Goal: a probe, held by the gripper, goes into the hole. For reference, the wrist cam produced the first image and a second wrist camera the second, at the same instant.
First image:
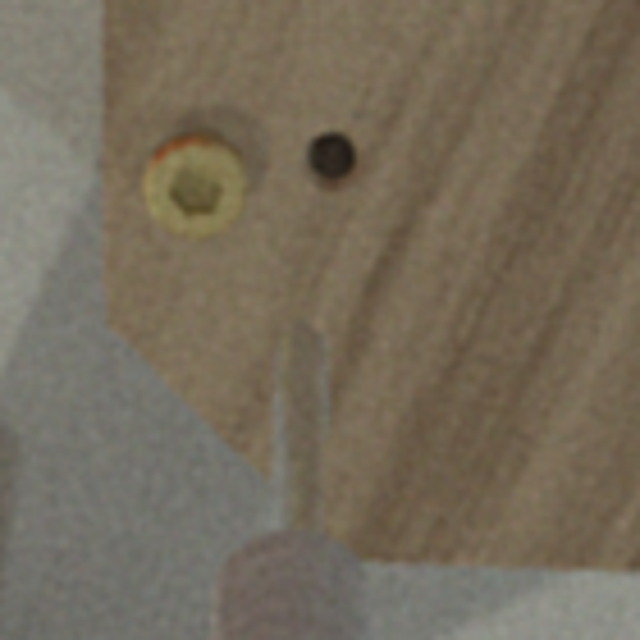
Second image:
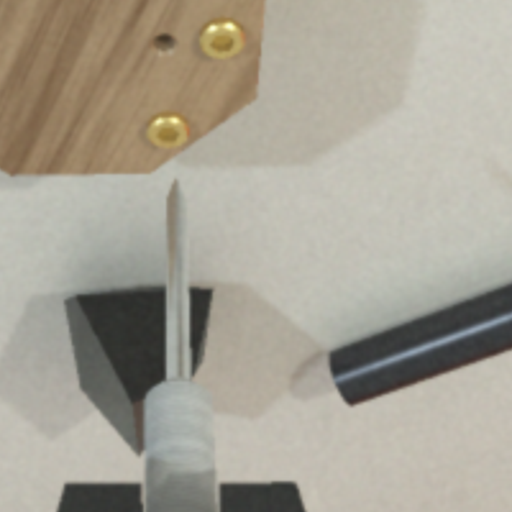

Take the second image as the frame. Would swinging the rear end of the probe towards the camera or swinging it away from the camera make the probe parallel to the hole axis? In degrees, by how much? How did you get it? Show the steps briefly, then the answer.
If it were straight, the probe would be seen about 47° from end-on
It's seen about 45° from end-on
Its rear end leans 47 - 45 = 2° towards the camera, so its tip points away from the camera
So: away, 2 degrees
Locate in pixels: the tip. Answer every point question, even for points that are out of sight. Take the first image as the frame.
(303, 320)
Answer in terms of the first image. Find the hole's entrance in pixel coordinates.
(331, 158)
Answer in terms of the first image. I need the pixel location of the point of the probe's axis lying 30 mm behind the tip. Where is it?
(294, 585)
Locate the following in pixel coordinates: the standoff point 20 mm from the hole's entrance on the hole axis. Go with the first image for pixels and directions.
(317, 275)
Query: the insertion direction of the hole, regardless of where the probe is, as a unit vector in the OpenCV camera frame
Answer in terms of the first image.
[0.03, -0.45, 0.89]
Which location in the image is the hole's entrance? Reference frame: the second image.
(164, 45)
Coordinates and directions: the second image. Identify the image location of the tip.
(175, 179)
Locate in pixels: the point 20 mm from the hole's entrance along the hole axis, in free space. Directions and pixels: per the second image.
(170, 150)
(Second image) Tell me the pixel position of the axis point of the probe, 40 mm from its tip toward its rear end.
(180, 475)
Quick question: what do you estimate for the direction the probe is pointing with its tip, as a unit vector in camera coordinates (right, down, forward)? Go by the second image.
[0.02, -0.69, 0.73]
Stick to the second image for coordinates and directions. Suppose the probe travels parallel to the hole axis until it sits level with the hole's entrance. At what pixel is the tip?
(167, 41)
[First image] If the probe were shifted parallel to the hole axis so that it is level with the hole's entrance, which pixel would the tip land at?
(323, 167)
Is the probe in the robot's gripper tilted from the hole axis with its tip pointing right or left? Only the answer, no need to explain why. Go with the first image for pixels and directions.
left
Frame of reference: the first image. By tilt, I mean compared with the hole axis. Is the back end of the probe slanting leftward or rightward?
It slants rightward.
